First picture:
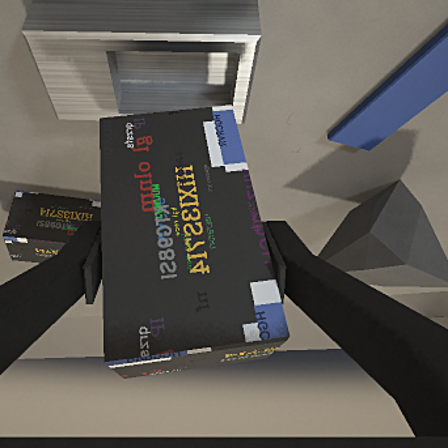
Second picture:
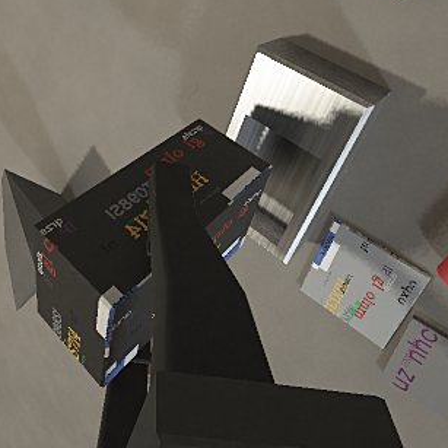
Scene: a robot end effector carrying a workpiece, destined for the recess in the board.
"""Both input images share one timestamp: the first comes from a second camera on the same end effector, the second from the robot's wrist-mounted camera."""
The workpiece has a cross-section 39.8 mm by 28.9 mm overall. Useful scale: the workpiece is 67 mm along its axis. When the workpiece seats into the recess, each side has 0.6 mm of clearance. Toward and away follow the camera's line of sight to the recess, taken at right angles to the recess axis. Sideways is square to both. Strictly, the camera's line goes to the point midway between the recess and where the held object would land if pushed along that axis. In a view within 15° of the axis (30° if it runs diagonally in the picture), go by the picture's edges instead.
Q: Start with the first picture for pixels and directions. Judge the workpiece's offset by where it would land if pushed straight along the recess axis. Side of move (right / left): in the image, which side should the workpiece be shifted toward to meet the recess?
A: Right
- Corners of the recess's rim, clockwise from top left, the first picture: (105, 50), (240, 53), (231, 116), (118, 113)
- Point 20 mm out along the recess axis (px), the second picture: (233, 204)
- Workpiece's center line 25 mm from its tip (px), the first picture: (176, 205)
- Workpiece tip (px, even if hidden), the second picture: (222, 182)
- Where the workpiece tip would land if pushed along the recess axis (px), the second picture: (245, 166)
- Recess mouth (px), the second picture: (261, 181)
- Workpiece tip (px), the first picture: (167, 137)
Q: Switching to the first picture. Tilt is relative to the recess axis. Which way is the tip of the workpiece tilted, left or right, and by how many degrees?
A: Left, 9 degrees
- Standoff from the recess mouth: 15.8 mm
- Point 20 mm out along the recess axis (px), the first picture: (171, 134)
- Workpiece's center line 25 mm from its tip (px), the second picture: (175, 221)
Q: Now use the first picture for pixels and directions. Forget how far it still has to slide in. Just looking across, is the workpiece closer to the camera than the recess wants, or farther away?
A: farther away
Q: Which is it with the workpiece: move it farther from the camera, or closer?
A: Move it closer to the camera, 7.8 mm.
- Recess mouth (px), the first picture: (174, 86)
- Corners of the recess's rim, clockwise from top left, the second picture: (245, 114), (322, 160), (276, 246), (212, 198)
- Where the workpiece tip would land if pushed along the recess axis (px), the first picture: (170, 101)
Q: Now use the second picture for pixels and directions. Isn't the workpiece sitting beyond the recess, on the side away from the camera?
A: Yes
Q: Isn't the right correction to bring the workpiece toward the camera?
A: Yes
